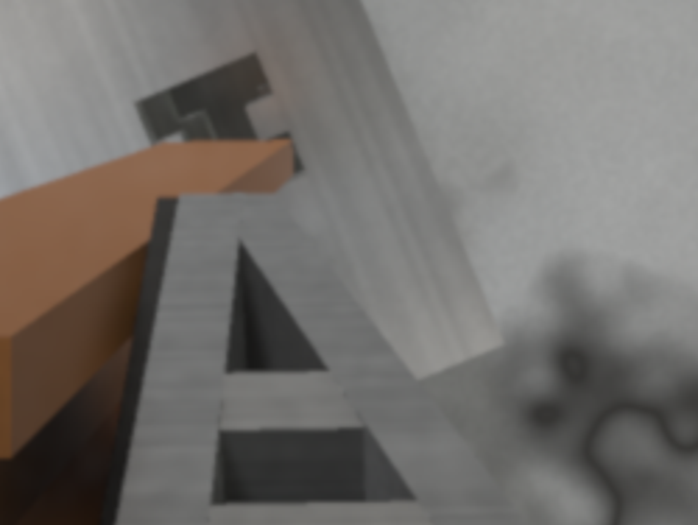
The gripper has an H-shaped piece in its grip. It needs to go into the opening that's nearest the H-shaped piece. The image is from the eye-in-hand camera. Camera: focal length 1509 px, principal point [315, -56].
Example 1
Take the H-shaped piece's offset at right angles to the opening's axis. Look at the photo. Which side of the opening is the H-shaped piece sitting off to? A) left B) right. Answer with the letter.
B
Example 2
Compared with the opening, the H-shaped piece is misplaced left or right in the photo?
Right
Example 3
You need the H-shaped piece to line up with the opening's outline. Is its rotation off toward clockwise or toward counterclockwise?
It's off toward clockwise.
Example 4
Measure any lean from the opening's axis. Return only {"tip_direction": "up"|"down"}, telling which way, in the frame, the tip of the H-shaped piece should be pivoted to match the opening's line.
{"tip_direction": "up"}
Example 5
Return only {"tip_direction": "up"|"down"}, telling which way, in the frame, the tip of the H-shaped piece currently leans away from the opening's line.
{"tip_direction": "down"}
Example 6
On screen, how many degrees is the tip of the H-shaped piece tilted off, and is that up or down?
3°, down
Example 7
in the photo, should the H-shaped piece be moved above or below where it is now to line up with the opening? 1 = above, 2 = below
1
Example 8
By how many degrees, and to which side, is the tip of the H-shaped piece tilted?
3° to the right
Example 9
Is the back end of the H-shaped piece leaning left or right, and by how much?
Left, 3°
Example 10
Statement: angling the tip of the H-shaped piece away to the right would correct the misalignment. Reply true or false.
false
